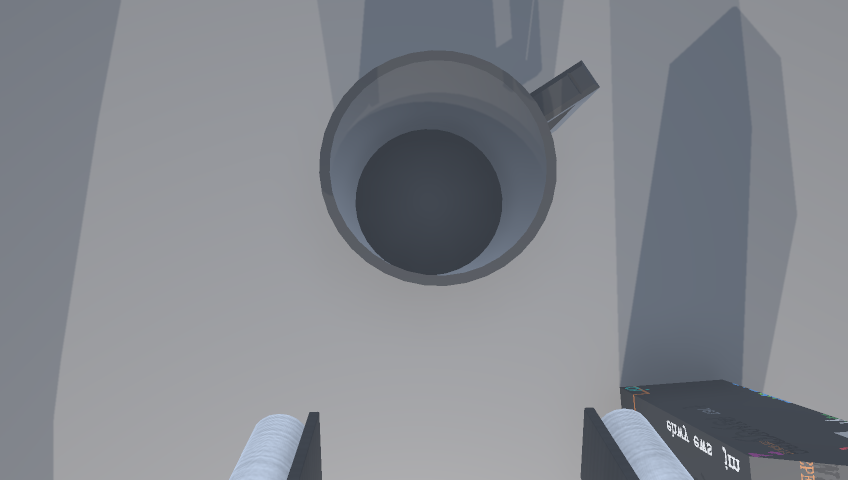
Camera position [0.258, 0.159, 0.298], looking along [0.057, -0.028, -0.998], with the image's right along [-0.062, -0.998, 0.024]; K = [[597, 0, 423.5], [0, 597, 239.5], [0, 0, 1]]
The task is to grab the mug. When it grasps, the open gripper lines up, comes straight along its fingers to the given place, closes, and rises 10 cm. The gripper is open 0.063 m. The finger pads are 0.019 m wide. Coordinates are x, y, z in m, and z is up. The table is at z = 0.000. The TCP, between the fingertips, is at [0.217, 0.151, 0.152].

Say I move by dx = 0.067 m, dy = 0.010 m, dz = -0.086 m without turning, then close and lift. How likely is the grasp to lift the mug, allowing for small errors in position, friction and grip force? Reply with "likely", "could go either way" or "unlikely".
unlikely

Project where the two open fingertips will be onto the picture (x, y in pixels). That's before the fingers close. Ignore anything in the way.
[318, 211] and [479, 210]

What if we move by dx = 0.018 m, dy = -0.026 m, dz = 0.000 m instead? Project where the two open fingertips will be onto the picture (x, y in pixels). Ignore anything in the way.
[425, 364] and [681, 361]

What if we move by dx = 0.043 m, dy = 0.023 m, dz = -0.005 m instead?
[225, 272] and [475, 269]
